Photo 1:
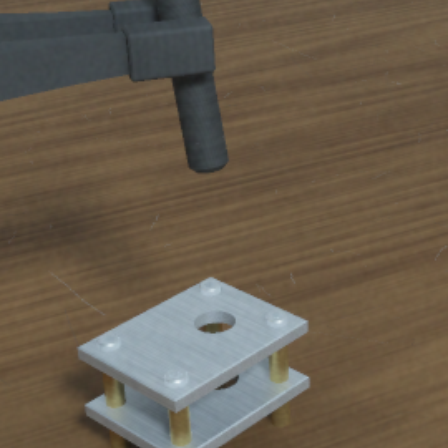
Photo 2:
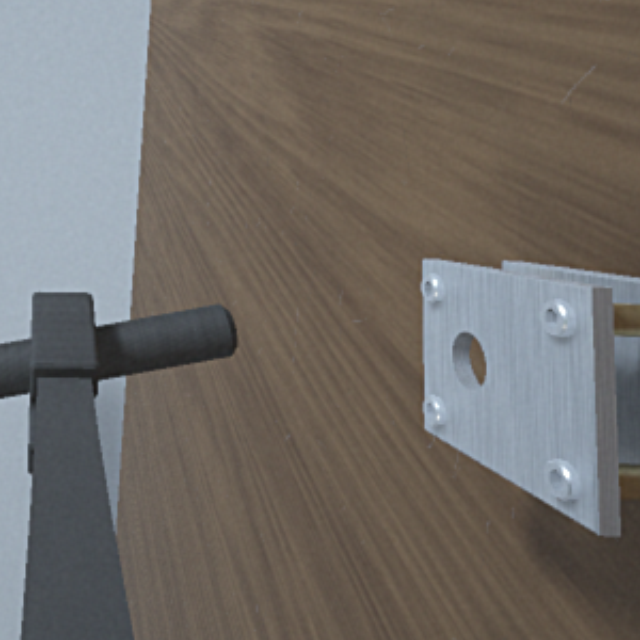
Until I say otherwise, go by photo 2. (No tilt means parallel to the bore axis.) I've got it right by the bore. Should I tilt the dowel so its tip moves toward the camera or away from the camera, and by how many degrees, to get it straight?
Tip away from the camera, 4°
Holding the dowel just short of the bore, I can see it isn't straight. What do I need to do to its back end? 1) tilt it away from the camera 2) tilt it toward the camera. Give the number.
2
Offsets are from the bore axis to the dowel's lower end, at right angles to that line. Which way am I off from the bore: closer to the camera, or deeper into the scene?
Closer to the camera.
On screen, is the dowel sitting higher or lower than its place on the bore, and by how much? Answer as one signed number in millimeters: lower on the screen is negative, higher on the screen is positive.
+4.9 mm
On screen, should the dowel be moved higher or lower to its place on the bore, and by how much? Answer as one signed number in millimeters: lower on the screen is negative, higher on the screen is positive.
-4.9 mm
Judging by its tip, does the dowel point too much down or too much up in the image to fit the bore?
up
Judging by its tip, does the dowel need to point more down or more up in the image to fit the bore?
down
